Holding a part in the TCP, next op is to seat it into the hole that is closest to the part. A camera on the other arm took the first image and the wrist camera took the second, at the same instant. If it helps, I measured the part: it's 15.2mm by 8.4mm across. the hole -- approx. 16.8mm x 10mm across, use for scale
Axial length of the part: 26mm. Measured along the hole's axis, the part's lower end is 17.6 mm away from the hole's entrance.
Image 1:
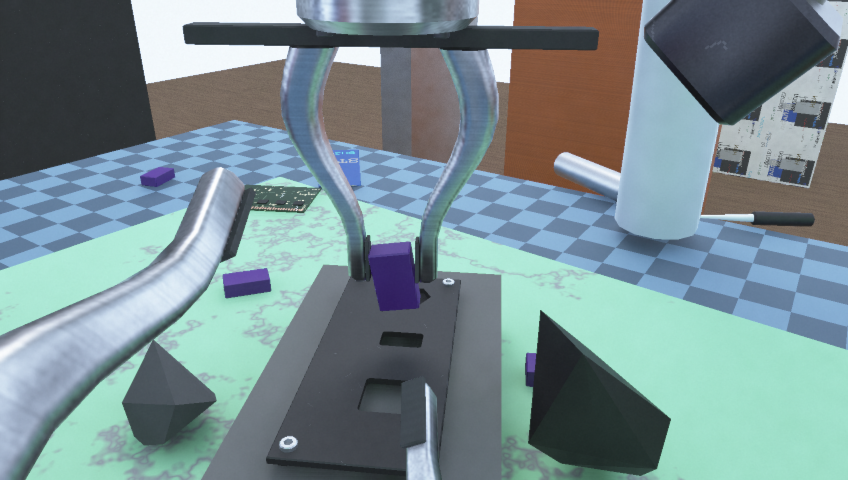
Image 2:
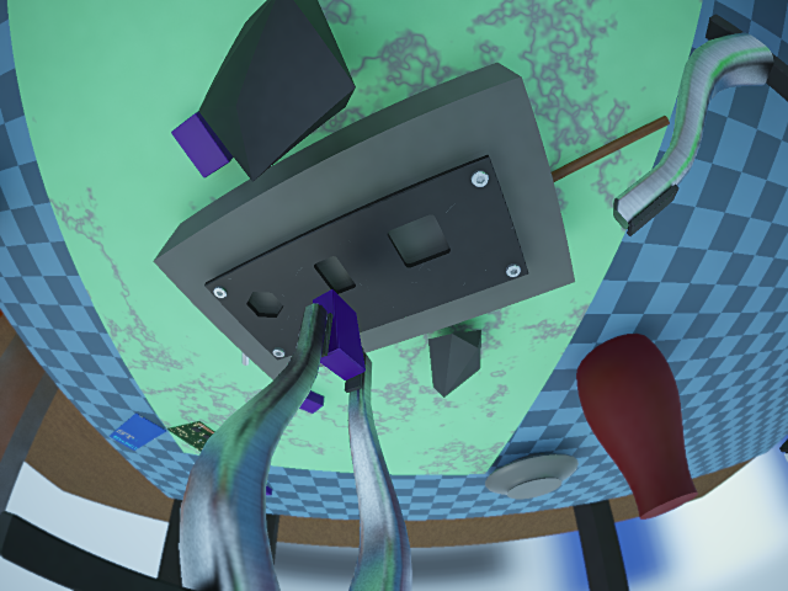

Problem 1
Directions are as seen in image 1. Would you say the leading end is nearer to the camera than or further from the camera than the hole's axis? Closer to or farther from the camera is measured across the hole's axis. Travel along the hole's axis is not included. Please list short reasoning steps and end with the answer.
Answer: Image 1: leading end at (400, 304), hole at (401, 339)
Image 2: leading end at (334, 305), hole at (335, 276)
Let g be the gap along the axis, d the offset away from image 1's camera, and s the offset to the right in image 1
s ≈ -0.2 mm
In image 1 it looks 13.4 mm out along the axis: 0.83 g + 0.56 d = 13.4
In image 2 it looks 1.6 mm across the axis (right is positive): -0.68 d - 0.74 s = 1.6
Solving: g = 17.6 mm, d = -2.1 mm
Final answer: Nearer

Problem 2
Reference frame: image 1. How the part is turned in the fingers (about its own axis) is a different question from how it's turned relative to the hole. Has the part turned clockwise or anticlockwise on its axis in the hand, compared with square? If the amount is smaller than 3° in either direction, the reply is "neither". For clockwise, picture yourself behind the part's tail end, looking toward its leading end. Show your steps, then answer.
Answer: Across its leading end, its midline runs from (382, 305) to (418, 302)
Square in the fingers, that would run from (382, 305) to (418, 302)
So it's rolled about 0°
Final answer: neither

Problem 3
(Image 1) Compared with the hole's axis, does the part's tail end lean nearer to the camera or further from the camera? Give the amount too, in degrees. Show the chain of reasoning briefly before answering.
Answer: Leading end at (400, 304)
20 mm back along its center line: (391, 261)
If it were straight, that would be at (399, 257)
The difference has a component of 2.7 px nearer to the camera
At about 1.22 px/mm, that's 2.7 / 1.22 = 2.2 mm
Its tail end leans asin(2.2 / 20) = 6° that way, so its leading end points further from the camera
Final answer: Nearer, 6°

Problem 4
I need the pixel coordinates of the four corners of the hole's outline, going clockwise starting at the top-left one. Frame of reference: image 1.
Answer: (382, 331), (423, 333), (421, 348), (378, 345)

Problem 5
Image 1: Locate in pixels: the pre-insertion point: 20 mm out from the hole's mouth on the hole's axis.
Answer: (401, 295)

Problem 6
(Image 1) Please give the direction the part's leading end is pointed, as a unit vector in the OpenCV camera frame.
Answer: [0.14, 0.84, 0.52]

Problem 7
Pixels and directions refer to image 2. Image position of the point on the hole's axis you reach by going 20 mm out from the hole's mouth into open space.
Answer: (329, 312)

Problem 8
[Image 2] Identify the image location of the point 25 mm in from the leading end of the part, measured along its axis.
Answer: (341, 365)

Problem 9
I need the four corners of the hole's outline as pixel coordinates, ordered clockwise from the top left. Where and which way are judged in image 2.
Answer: (312, 264), (335, 255), (357, 286), (335, 295)

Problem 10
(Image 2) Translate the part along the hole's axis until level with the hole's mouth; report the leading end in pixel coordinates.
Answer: (339, 273)

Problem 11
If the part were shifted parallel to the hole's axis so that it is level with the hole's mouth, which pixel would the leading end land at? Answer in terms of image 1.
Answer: (401, 342)

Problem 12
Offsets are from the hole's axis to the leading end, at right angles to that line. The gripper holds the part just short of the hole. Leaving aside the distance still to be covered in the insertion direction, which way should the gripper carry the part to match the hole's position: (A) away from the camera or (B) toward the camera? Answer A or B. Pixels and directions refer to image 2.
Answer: A

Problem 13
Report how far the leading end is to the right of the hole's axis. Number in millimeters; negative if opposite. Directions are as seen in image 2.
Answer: 1.6
